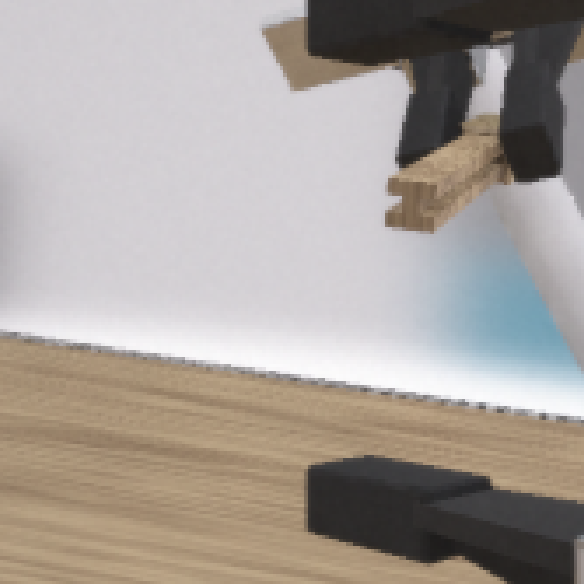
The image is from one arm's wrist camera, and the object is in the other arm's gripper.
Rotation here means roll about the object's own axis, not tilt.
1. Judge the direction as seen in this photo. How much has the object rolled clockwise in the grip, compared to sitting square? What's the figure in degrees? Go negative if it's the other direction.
19
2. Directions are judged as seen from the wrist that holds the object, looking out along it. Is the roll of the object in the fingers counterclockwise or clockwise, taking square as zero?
counterclockwise
